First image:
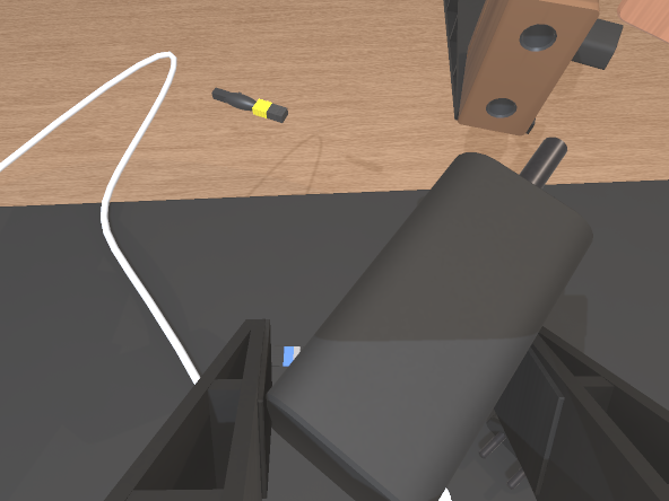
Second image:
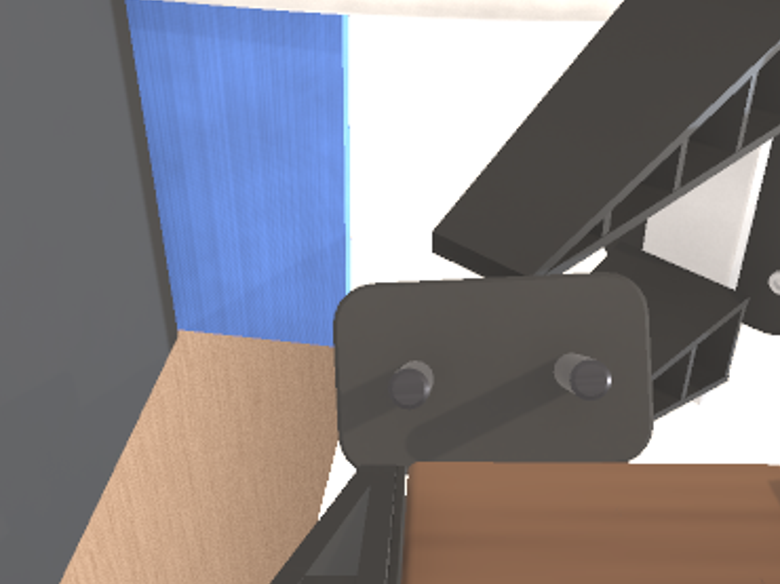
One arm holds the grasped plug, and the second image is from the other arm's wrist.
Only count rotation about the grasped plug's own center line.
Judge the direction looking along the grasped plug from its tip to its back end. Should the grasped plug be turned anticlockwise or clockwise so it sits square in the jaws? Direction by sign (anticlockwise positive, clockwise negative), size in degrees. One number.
-4.0
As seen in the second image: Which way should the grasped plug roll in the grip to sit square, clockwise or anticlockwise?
clockwise
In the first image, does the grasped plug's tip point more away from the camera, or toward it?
away
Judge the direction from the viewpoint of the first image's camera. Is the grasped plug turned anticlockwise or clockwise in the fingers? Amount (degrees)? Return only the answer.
4.0° clockwise
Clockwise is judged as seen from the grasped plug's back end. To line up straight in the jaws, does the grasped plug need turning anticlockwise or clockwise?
anticlockwise
